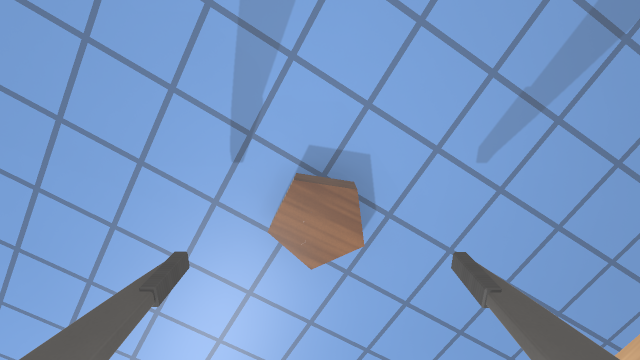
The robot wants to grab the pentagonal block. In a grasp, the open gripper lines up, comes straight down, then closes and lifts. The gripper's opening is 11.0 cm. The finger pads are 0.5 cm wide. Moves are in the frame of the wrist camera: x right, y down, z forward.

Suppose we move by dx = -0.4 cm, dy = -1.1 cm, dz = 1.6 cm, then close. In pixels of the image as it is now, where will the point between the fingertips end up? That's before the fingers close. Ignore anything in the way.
(311, 226)

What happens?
The fingers miss it, and close on air.
